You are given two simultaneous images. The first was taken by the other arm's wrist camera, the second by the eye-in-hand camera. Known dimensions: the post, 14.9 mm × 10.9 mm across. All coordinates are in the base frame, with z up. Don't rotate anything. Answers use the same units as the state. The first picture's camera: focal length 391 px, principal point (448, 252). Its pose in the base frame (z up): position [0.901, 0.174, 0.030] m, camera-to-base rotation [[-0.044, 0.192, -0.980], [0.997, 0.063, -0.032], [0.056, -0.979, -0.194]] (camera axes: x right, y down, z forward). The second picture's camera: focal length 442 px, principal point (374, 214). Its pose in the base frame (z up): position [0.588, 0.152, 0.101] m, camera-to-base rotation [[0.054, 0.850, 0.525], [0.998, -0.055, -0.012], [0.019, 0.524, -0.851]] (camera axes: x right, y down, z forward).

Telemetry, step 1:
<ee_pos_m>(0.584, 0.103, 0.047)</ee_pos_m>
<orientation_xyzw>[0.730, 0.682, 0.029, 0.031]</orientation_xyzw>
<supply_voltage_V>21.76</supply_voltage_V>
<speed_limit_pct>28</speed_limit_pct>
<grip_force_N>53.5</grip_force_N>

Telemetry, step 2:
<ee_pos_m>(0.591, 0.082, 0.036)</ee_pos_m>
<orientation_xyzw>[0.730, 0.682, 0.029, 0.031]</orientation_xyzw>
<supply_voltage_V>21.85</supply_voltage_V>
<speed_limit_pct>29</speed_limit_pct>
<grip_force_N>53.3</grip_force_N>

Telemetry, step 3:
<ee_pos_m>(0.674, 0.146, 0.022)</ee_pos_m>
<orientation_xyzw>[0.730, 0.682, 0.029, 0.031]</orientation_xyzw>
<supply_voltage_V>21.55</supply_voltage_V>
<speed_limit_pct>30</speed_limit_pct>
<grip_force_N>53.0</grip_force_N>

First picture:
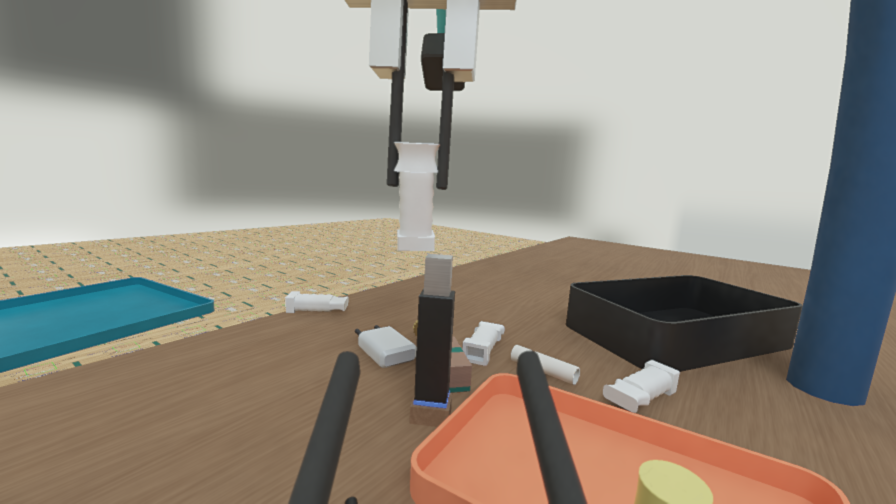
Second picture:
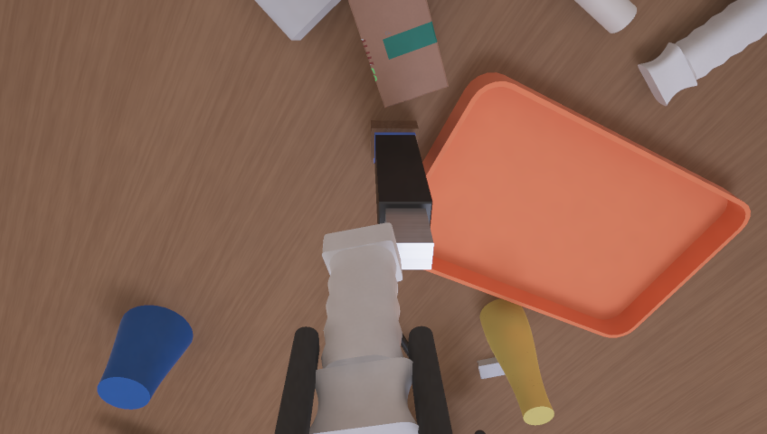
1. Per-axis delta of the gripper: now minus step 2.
(0.083, 0.064, -0.014)
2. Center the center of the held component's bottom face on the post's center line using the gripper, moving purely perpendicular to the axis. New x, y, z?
(0.681, 0.161, 0.022)
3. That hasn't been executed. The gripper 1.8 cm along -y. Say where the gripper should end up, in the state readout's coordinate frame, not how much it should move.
(0.674, 0.128, 0.022)
